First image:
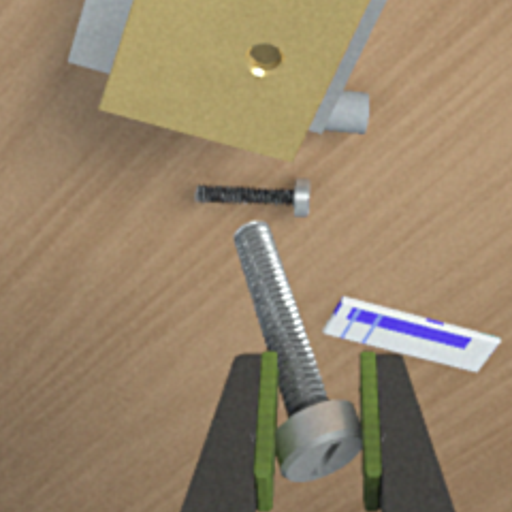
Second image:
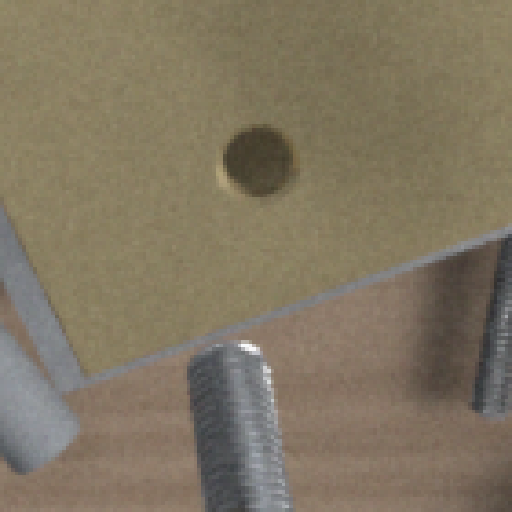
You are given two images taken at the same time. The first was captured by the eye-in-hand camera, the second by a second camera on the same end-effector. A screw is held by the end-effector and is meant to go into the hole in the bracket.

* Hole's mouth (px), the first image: (264, 59)
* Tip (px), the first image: (251, 232)
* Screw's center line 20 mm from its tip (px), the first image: (290, 353)
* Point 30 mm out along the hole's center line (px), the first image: (253, 172)
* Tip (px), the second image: (226, 368)
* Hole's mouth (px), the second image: (257, 165)
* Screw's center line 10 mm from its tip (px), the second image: (242, 472)
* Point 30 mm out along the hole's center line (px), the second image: (257, 288)
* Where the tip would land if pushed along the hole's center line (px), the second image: (233, 189)
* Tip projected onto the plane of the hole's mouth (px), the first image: (266, 72)
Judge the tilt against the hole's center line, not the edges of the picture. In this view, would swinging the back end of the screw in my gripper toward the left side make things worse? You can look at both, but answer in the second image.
No
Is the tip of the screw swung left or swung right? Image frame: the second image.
It's swung left.
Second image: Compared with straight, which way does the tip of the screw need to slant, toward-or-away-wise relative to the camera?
Away from the camera
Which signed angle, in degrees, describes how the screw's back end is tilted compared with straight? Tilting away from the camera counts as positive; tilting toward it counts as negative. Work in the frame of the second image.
+20.0°
